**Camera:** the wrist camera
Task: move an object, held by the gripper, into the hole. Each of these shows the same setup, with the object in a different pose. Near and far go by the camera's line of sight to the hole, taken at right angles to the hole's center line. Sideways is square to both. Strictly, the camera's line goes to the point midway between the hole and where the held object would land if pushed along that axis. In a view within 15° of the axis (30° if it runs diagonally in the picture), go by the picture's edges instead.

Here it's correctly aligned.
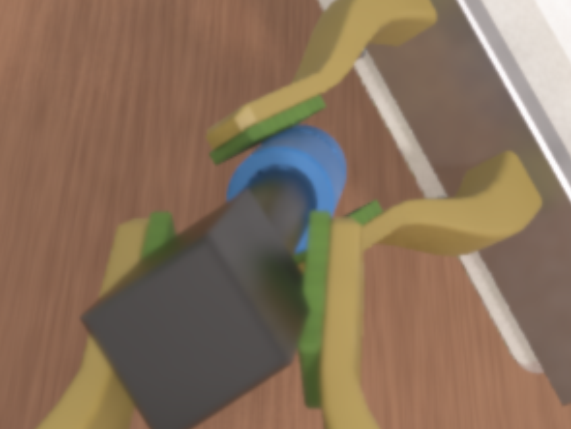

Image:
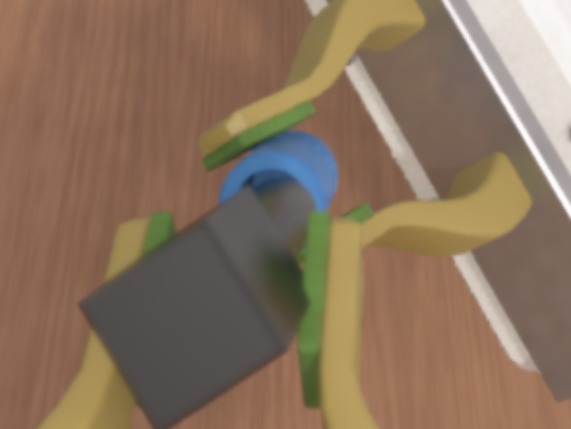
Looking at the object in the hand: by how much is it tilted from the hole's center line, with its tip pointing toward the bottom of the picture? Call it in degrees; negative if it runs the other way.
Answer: 2.0
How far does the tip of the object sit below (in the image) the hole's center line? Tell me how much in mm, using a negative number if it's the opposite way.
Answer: 0.0
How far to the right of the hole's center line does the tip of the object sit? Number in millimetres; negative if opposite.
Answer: 2.0
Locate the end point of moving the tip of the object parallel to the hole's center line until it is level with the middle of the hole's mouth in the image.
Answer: [285, 206]

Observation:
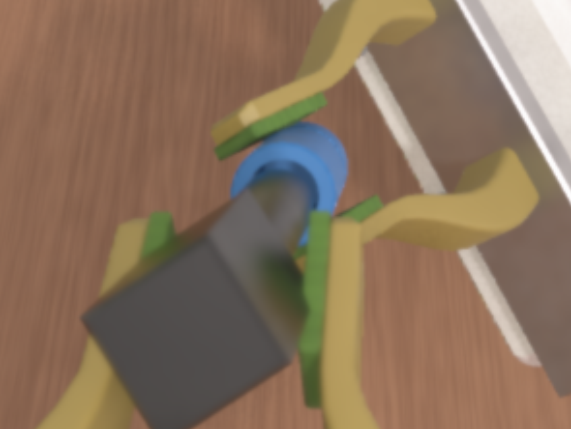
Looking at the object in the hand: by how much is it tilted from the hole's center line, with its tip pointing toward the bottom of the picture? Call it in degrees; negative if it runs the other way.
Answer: 0.0
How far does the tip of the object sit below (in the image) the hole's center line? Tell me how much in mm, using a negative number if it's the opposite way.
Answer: 0.1
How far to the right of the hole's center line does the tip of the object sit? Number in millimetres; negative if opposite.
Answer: 0.1
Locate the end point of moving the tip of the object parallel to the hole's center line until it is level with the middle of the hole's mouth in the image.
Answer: [283, 196]

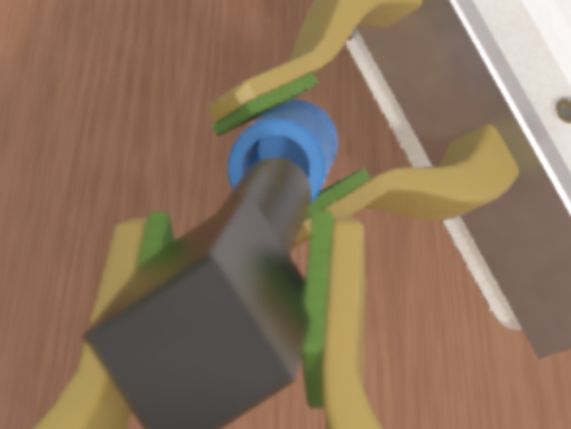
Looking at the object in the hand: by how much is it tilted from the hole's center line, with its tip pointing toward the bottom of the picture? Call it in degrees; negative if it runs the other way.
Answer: -1.9
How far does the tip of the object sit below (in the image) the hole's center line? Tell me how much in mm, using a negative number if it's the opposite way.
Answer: 0.1
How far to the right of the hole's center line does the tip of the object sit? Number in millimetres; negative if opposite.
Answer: 2.1
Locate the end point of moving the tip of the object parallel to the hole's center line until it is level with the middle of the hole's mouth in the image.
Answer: [290, 169]

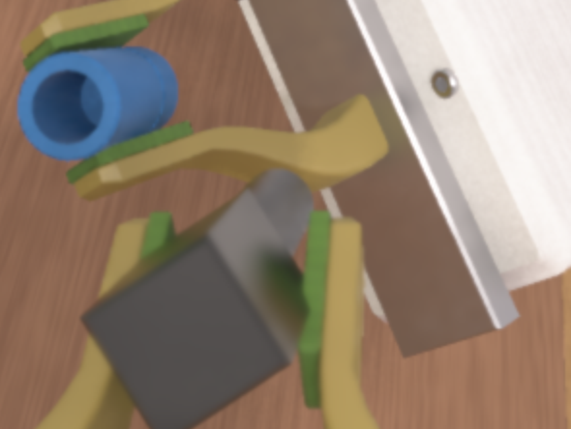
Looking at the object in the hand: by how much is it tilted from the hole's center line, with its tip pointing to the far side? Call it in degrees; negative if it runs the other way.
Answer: 4.6
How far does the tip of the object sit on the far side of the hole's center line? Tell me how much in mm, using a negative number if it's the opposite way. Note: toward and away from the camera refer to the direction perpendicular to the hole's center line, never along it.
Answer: -21.3
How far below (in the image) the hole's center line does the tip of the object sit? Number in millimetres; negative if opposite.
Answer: 22.6
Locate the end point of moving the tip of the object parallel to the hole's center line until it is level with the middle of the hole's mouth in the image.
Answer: [277, 204]

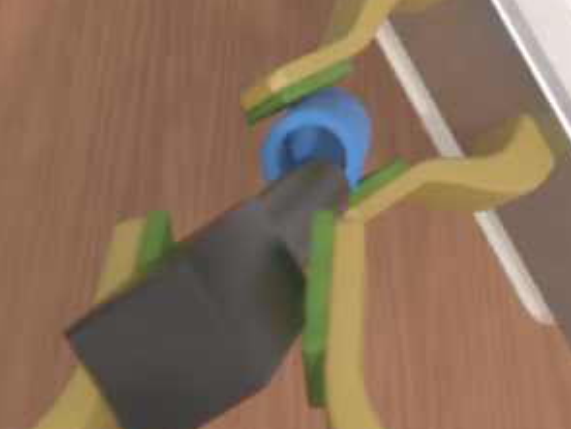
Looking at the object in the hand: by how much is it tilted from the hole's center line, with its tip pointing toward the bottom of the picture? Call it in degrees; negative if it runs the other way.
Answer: -1.8
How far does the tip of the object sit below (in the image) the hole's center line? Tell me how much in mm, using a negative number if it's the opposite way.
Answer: 2.2
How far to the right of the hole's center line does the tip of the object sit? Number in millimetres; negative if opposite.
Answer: 1.6
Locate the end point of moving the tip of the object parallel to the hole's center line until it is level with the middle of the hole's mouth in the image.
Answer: [323, 175]
